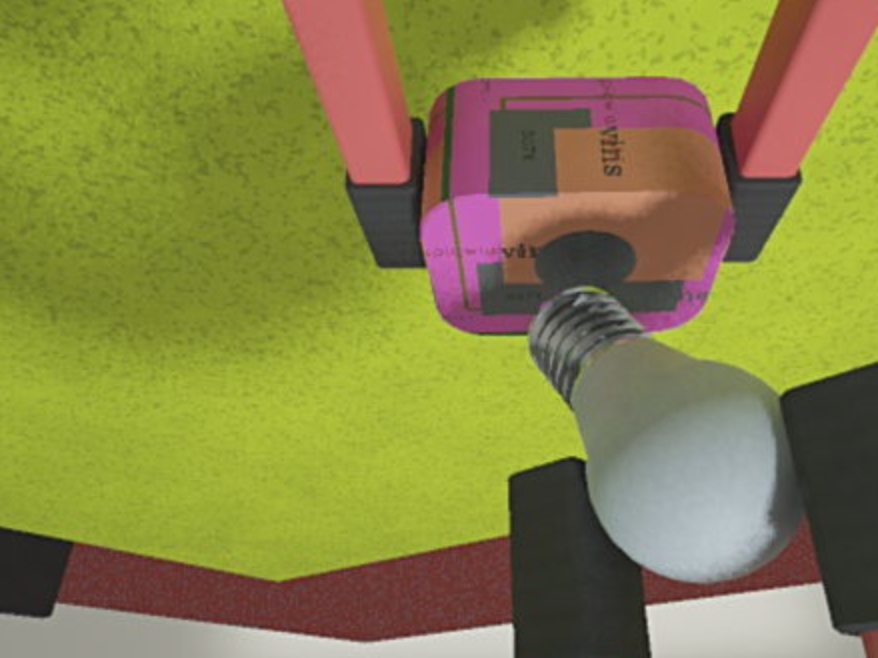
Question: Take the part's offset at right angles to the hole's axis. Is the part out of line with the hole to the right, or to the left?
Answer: left
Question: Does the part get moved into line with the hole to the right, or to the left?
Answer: right
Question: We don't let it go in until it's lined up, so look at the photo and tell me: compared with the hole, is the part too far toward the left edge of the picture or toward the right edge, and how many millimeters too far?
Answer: Toward the left edge, 2 mm
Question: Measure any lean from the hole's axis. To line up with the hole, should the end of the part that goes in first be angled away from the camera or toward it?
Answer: toward
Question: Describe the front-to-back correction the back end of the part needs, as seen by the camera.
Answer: Leaning away from the camera
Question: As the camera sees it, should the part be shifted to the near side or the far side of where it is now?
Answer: the near side
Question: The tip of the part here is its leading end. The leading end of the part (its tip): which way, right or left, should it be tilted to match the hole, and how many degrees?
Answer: Right, 25°
